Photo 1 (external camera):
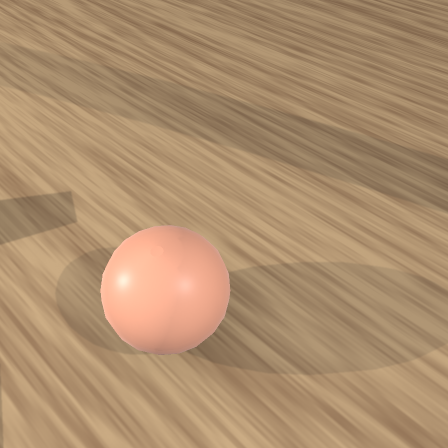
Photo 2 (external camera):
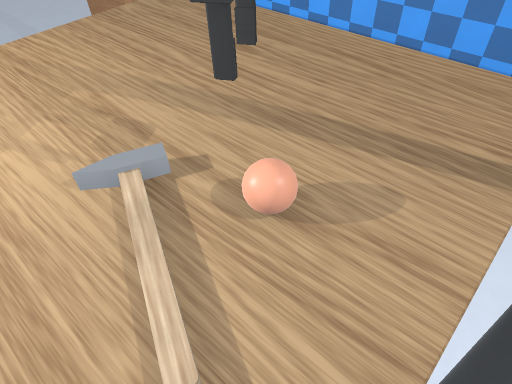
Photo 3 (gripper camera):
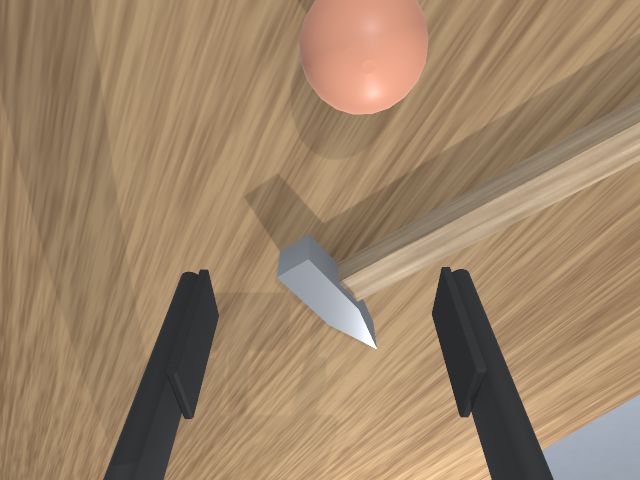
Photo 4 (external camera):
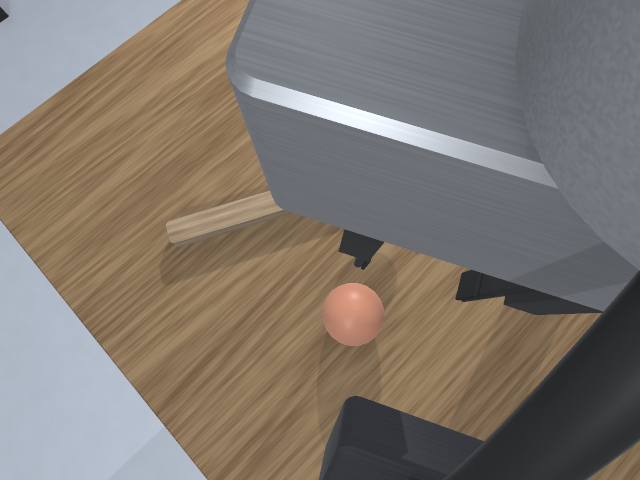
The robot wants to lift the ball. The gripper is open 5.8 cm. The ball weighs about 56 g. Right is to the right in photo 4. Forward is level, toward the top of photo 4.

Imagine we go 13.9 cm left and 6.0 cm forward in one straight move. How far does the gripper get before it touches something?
All the way
